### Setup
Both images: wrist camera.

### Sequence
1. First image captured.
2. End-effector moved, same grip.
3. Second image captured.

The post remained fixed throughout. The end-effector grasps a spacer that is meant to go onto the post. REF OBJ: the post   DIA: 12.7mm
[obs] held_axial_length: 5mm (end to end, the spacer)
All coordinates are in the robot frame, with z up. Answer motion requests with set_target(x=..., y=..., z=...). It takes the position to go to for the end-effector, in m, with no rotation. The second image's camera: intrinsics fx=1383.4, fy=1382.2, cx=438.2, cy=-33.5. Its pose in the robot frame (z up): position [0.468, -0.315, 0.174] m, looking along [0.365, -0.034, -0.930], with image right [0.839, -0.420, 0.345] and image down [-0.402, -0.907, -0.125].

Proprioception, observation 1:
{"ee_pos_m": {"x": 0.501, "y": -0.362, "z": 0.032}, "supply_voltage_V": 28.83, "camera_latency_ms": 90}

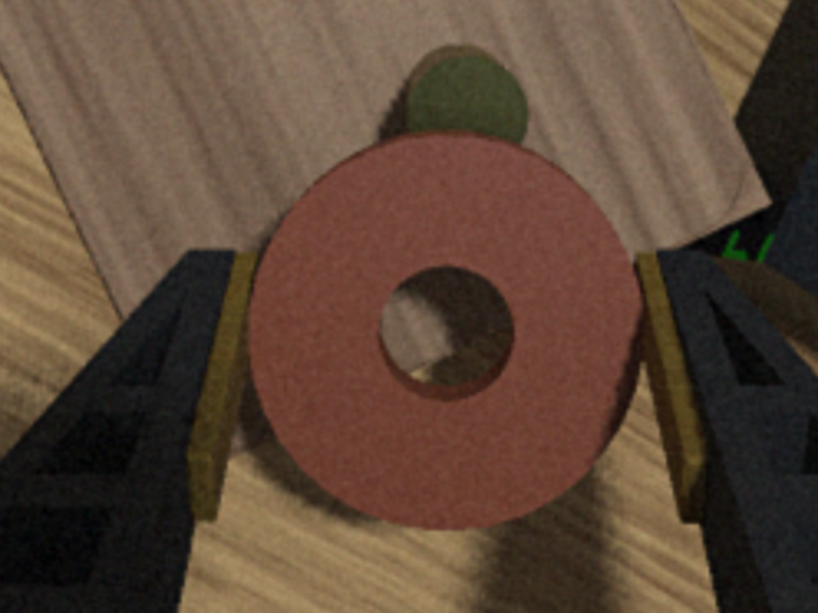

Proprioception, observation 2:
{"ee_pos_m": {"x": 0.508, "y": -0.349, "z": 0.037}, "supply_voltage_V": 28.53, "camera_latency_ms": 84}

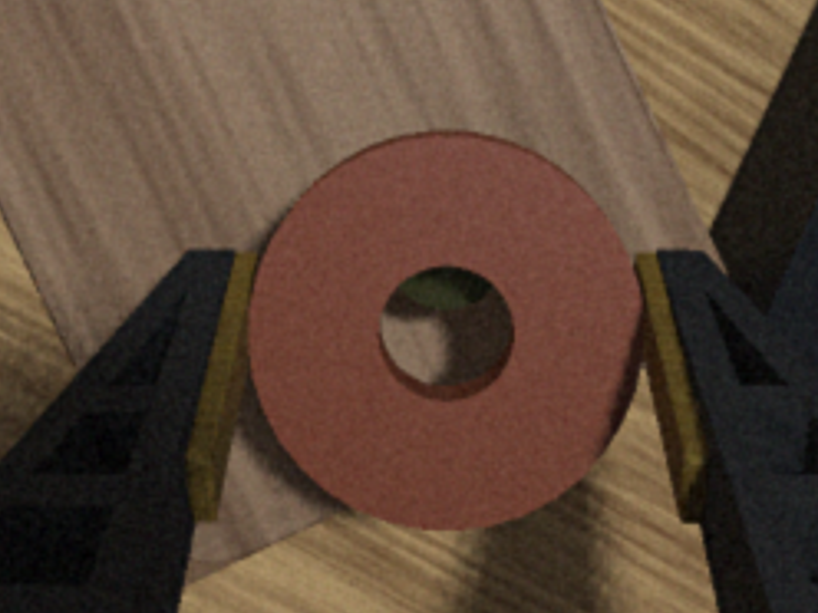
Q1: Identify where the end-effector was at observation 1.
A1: {"x": 0.501, "y": -0.362, "z": 0.032}
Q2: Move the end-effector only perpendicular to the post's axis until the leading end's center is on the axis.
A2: set_target(x=0.511, y=-0.344, z=0.038)
